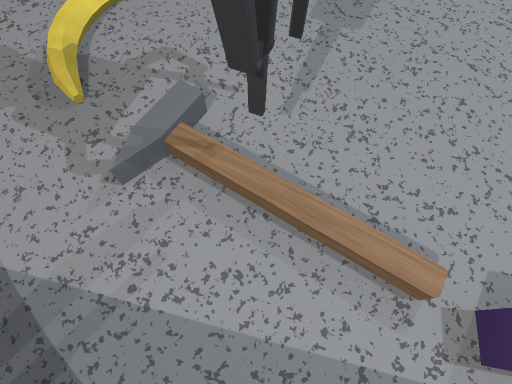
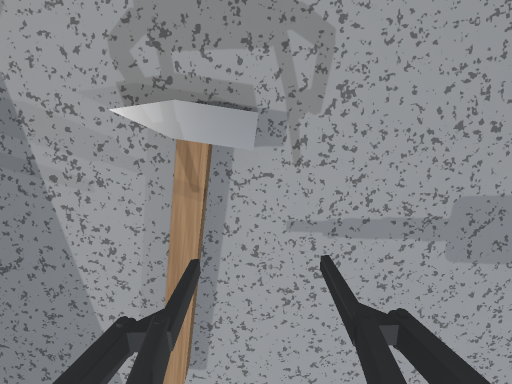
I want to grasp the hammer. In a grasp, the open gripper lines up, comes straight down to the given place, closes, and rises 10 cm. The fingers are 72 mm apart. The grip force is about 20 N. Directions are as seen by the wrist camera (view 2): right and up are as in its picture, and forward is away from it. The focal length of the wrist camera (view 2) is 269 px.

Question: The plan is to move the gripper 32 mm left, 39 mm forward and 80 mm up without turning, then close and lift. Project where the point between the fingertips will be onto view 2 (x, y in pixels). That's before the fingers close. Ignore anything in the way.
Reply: (216, 143)

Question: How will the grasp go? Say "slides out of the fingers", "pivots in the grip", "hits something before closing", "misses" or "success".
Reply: success

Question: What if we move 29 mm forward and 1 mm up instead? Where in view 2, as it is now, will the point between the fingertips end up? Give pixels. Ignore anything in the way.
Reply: (259, 252)

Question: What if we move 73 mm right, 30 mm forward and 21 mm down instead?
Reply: (361, 282)

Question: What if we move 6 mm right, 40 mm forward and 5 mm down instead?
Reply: (266, 257)

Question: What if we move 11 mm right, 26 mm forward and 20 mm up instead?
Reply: (275, 225)
